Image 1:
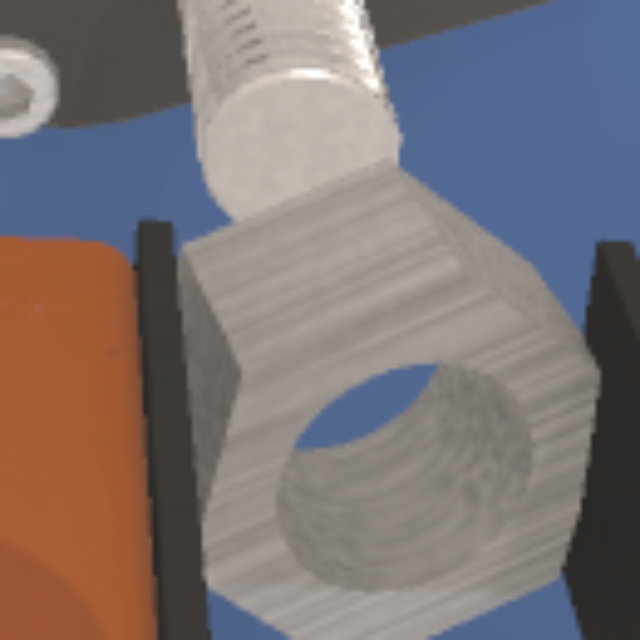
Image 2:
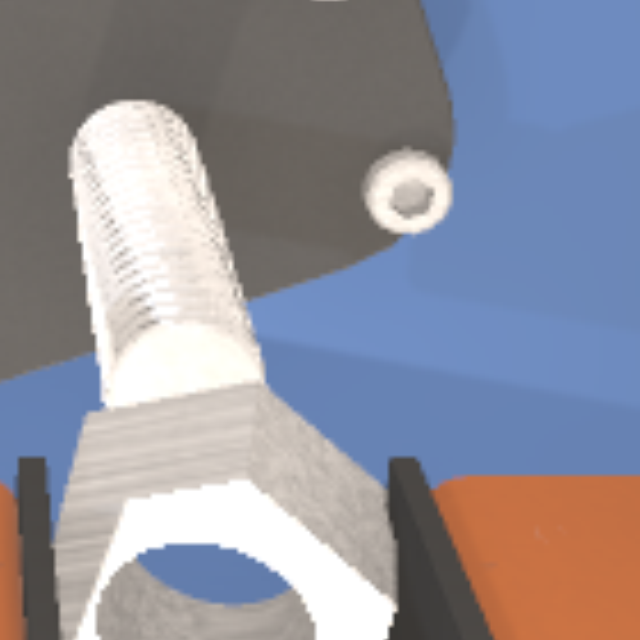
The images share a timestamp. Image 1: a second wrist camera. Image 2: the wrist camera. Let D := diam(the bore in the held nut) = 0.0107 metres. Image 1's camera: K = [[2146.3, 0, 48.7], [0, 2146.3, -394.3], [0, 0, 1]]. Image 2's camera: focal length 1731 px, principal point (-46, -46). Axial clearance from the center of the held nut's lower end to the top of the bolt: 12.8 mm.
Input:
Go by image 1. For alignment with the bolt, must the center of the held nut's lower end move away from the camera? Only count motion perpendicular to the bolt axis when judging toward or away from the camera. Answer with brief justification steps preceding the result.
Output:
Image 1: leading end at (331, 344), bolt at (301, 159)
Image 2: leading end at (219, 521), bolt at (187, 395)
Let g be the gap along the axis, d the offset away from image 1's camera, and s the offset to the right in image 1
s ≈ -0.2 mm
In image 1 it looks 7.7 mm out along the axis: 0.56 g + 0.83 d = 7.7
In image 2 it looks 6.6 mm out along the axis: 0.56 g - 0.83 d + 0.02 s = 6.6
Solving: g = 12.8 mm, d = 0.7 mm
=> No
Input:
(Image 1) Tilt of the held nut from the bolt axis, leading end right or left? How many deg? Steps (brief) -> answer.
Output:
Leading end at (331, 344)
10 mm back along its center line: (421, 506)
If it were straight, that would be at (364, 513)
The difference has a component of 57.8 px right
At about 26.19 px/mm, that's 57.8 / 26.19 = 2.2 mm
Its rear end leans asin(2.2 / 10) = 13° that way, so its leading end points left
=> 13° left
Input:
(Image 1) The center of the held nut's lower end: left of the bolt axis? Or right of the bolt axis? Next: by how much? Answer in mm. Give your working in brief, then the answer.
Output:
Leading end at (331, 344), bolt at (301, 159)
Gap along the axis ≈ 12.8 mm
Pushed straight on, it lands at (298, 172)
Its miss has a component of 4.8 px left
Scale that way ≈ 20.76 px/mm
Offset = 4.8 / 20.76 = 0.2 mm
=> 0.2 mm left
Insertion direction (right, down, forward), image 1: [0.00, -0.32, 0.95]
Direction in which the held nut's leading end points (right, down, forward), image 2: [0.22, -0.34, 0.91]
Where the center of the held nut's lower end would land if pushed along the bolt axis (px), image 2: (188, 385)
